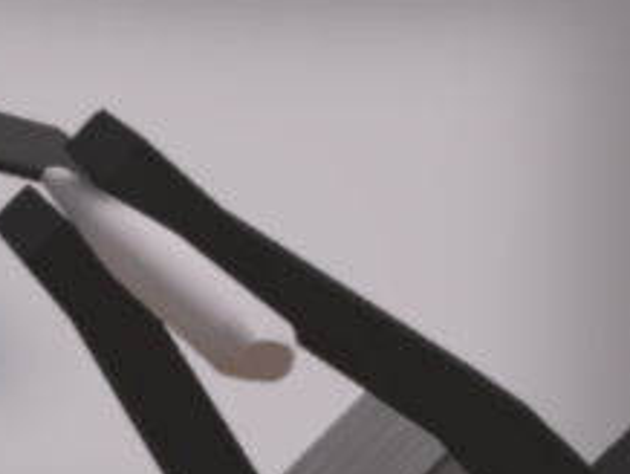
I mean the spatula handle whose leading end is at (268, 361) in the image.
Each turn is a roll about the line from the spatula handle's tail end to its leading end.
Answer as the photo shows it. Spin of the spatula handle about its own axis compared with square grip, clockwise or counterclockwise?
counterclockwise
